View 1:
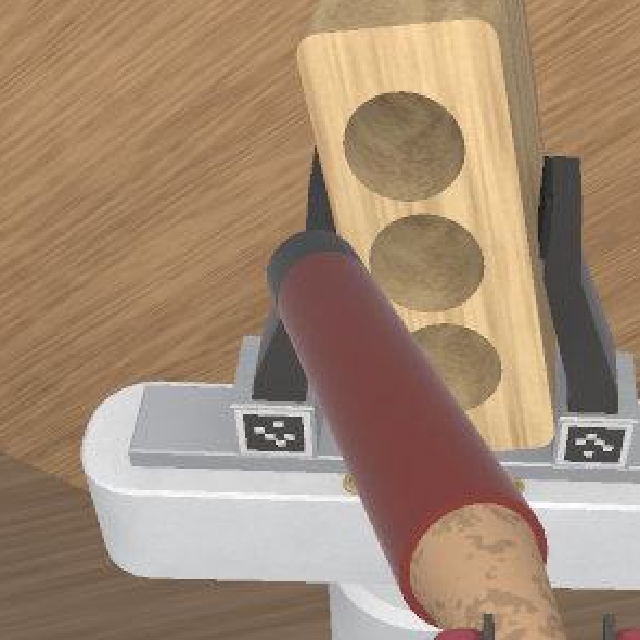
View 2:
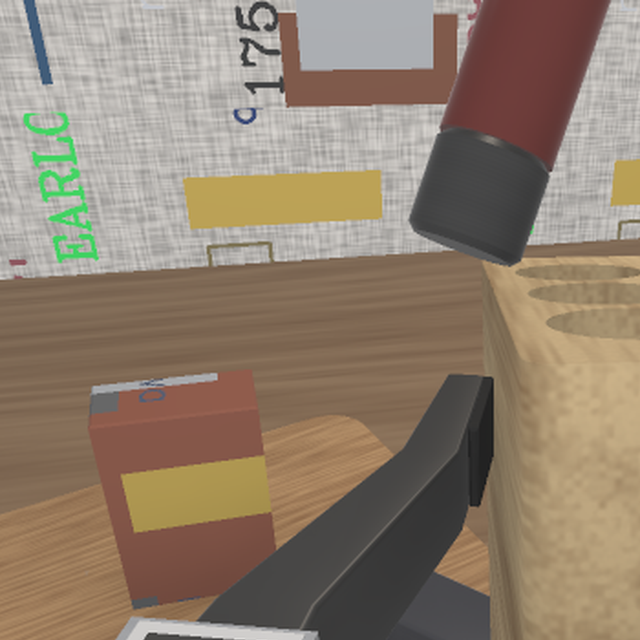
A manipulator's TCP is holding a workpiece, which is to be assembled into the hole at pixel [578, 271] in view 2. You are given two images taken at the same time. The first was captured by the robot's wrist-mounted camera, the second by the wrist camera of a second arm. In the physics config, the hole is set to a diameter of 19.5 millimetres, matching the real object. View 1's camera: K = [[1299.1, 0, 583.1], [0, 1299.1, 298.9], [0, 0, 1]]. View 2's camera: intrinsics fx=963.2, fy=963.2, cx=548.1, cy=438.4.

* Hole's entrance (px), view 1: (404,147)
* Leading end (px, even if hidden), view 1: (313,273)
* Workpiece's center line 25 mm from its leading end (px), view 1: (341,323)
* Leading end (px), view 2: (462,248)
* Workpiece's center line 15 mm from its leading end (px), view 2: (500,136)
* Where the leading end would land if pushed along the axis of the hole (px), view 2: (463,291)
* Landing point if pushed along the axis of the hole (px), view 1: (318,255)
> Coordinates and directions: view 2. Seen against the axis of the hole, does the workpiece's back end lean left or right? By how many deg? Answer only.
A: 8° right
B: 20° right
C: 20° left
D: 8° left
B
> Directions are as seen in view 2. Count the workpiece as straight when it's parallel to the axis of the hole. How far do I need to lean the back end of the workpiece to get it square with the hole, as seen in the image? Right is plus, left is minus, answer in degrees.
-20°
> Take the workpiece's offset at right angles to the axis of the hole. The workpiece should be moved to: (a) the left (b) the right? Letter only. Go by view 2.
b
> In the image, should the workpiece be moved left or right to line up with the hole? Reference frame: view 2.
Right
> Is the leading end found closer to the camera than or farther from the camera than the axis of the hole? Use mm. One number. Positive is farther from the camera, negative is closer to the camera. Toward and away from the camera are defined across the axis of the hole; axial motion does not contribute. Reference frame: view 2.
-19.7
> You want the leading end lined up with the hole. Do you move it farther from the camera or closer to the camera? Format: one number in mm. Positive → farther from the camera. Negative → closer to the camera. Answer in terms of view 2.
19.7
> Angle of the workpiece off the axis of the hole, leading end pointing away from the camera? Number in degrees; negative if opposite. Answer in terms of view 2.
-12
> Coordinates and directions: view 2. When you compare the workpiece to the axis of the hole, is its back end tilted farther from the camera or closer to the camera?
Farther
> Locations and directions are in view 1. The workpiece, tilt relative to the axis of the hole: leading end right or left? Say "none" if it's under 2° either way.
Left
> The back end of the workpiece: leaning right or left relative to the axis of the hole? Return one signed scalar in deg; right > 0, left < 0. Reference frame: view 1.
15
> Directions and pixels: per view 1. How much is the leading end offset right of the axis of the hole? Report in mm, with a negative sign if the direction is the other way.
-8.6
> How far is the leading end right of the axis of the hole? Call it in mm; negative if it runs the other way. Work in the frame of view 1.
-8.6
